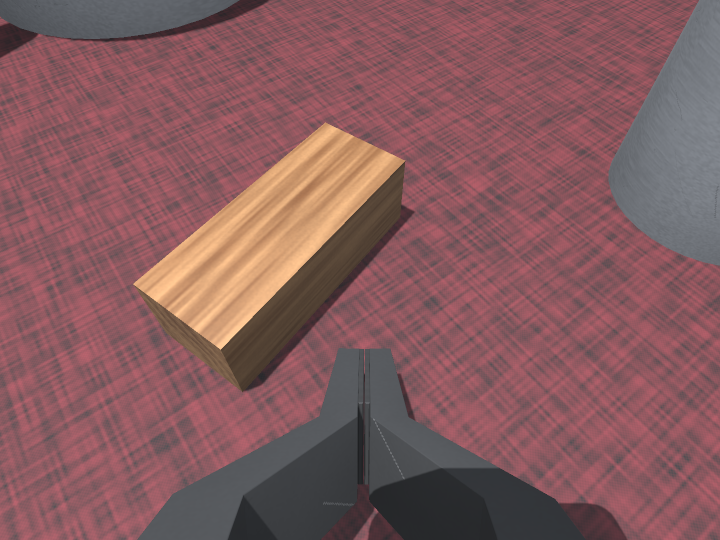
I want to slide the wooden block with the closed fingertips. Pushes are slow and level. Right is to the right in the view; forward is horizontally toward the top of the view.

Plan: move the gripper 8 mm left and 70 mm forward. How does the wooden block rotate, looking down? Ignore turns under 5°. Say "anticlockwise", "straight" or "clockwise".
anticlockwise

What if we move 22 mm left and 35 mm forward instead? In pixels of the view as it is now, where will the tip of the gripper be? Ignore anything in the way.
[283, 261]

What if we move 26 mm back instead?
[364, 506]
